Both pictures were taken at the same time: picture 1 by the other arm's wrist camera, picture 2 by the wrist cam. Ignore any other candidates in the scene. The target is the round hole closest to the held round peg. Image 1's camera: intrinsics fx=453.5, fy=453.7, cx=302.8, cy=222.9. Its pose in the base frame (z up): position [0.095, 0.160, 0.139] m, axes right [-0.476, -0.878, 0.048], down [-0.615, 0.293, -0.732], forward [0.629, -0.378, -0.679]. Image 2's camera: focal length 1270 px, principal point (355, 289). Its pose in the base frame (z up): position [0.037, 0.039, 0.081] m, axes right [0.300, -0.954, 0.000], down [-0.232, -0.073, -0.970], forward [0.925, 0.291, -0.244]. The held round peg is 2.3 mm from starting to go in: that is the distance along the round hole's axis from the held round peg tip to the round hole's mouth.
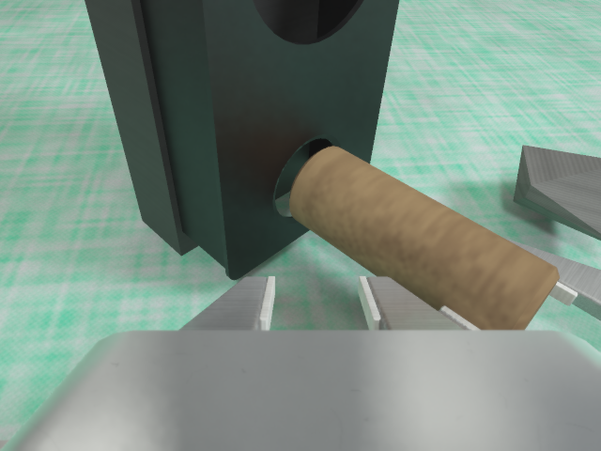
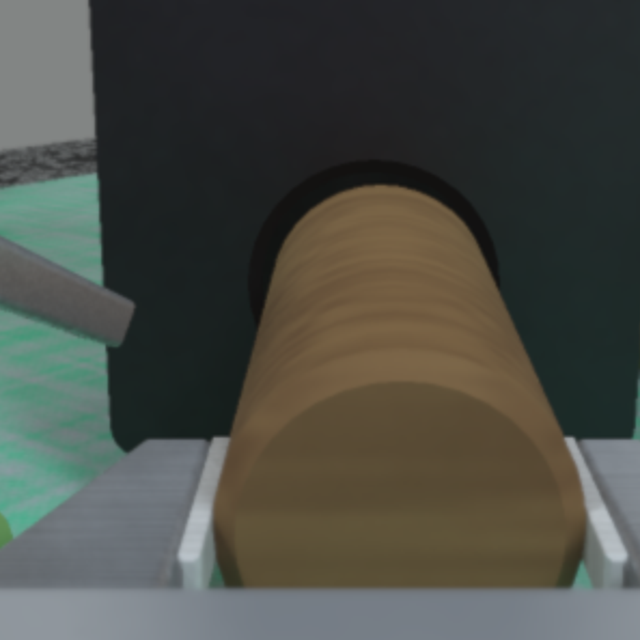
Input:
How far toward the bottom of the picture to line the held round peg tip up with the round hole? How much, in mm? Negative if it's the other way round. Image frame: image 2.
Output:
0

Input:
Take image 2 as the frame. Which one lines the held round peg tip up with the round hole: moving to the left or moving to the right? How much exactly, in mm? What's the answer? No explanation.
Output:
left, 1 mm

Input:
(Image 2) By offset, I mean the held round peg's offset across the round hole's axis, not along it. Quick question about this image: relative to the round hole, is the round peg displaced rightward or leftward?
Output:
It's displaced rightward.

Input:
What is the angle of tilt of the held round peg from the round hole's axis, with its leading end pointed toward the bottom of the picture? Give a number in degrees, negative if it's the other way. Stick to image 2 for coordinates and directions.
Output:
0
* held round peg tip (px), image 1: (315, 182)
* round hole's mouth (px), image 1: (309, 180)
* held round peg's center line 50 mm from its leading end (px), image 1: (430, 254)
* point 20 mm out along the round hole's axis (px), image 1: (350, 206)
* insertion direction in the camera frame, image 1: [-0.72, -0.50, 0.49]
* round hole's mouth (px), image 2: (373, 284)
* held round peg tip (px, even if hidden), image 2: (379, 288)
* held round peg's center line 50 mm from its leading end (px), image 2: (389, 403)
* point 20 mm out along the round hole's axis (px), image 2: (376, 321)
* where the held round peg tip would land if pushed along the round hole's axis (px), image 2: (379, 285)
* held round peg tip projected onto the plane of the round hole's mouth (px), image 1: (310, 179)
